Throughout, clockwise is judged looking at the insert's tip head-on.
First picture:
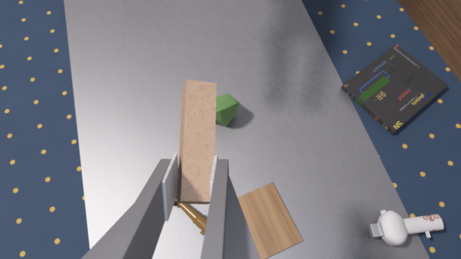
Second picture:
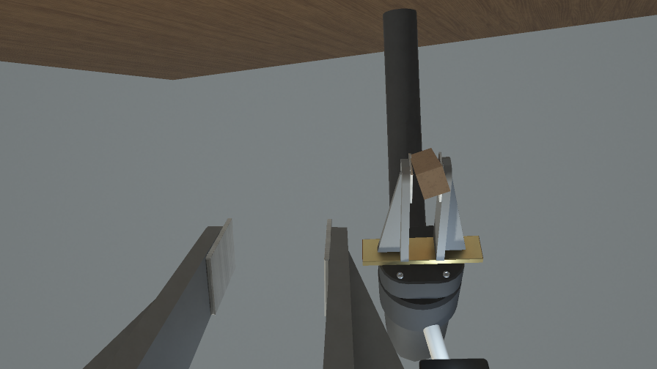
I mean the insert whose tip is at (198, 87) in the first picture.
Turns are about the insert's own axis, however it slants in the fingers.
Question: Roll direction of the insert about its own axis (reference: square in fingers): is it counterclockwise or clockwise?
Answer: counterclockwise
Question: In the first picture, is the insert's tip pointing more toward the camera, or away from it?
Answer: away
